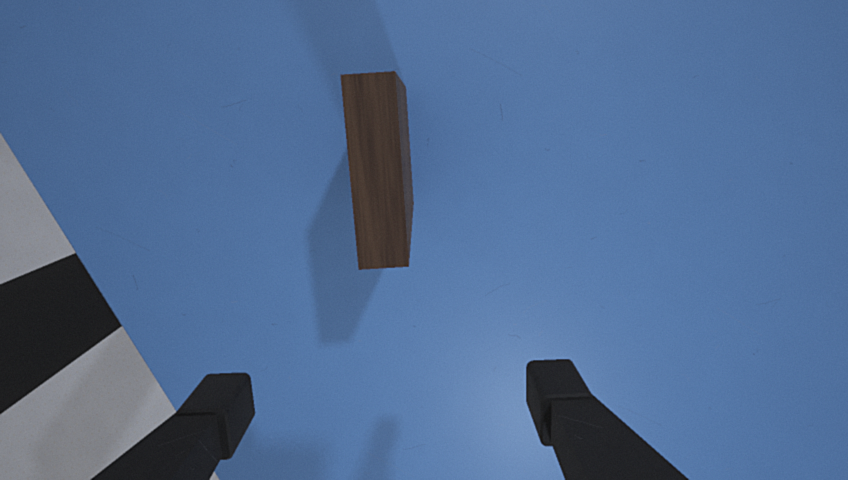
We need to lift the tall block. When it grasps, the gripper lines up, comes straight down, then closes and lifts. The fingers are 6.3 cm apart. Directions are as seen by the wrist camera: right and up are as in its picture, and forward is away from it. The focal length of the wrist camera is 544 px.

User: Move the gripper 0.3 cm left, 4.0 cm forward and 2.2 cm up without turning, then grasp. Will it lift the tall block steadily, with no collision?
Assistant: No
